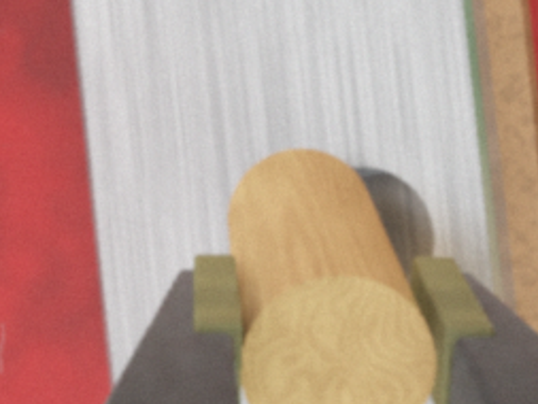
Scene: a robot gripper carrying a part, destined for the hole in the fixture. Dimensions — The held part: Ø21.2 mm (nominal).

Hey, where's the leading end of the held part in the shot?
(299, 218)
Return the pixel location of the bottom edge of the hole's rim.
(358, 315)
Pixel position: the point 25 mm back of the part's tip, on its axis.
(312, 269)
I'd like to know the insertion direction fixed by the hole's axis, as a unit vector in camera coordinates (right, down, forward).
[0.35, -0.02, 0.94]
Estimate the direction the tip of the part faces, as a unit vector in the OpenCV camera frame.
[0.05, -0.32, 0.94]
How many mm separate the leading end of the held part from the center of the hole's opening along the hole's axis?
Hard to tell from nearly end-on: roughly 1 to 26 mm. A side view would help.
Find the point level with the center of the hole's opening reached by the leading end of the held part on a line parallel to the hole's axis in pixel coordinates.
(316, 221)
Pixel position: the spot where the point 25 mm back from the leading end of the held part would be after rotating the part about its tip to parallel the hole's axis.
(256, 212)
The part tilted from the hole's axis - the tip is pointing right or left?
Left
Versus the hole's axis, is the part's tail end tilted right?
Yes
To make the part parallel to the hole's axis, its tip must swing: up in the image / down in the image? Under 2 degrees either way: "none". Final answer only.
Down
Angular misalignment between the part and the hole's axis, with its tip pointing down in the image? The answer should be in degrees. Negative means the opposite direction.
-17.5
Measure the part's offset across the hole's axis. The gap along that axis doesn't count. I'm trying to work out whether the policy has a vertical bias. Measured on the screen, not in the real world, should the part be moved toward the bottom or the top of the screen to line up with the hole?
Bottom
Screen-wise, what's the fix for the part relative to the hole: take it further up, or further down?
Take it further down on the screen.
